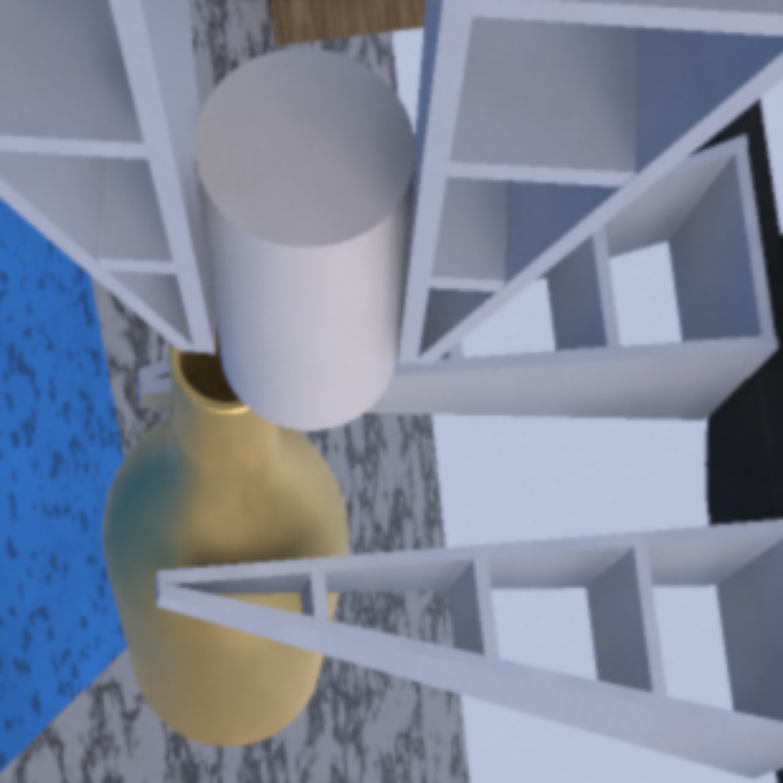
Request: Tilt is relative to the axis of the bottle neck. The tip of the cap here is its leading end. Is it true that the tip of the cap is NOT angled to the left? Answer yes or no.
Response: yes

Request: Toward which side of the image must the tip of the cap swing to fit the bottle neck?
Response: Left

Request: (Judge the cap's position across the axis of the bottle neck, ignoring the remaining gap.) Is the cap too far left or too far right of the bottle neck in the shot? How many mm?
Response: Right, 7 mm

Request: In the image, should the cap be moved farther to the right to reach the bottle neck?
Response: No

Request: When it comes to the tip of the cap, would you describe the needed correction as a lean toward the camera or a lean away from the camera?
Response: Away

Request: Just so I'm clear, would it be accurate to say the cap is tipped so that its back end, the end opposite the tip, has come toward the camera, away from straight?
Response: No

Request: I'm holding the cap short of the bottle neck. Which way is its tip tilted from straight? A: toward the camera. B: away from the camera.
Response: A

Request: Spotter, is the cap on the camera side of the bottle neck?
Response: Yes

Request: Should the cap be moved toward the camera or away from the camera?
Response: away from the camera

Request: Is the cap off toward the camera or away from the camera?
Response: toward the camera
